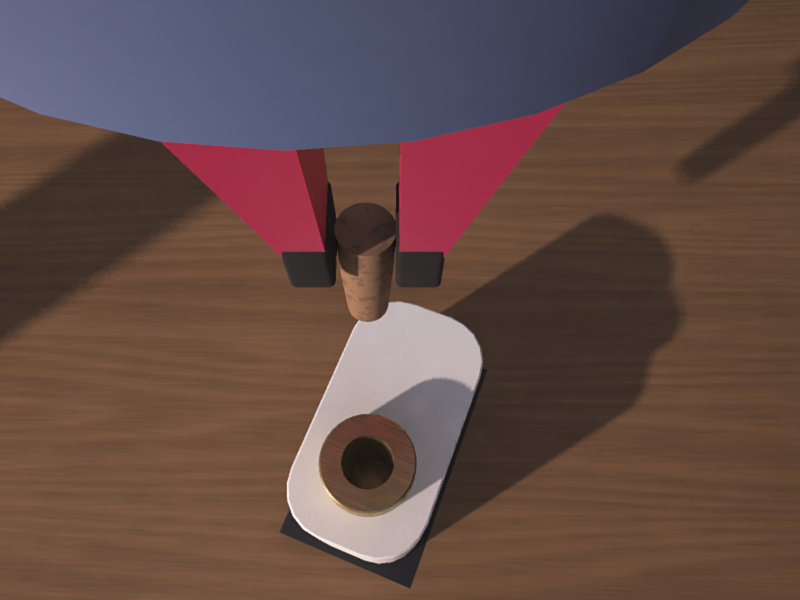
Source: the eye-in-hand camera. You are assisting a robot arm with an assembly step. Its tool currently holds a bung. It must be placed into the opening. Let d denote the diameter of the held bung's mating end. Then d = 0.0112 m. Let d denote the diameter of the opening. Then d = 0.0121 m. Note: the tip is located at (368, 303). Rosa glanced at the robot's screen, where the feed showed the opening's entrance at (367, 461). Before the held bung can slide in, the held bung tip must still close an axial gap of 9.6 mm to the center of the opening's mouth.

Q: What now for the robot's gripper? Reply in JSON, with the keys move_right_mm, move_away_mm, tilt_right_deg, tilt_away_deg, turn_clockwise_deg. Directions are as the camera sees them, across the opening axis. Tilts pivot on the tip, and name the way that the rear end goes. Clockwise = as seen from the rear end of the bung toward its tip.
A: {"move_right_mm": -4.4, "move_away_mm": -35.0, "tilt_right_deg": -1, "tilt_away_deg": -2, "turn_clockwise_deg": 0}

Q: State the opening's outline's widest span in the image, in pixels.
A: 54 px

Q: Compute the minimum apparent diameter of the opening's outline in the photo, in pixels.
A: 53 px

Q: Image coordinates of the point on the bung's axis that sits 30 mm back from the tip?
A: (365, 238)

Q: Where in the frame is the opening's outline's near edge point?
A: (370, 489)

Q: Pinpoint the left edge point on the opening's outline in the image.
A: (341, 465)

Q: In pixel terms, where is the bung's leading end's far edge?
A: (365, 284)

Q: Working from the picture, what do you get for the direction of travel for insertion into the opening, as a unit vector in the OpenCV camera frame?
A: [0.00, 0.39, 0.92]

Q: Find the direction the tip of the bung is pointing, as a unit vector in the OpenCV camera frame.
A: [-0.02, 0.43, 0.90]

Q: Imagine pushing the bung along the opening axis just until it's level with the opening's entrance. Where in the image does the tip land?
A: (369, 317)

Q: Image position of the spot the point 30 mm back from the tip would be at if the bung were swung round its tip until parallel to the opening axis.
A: (363, 243)
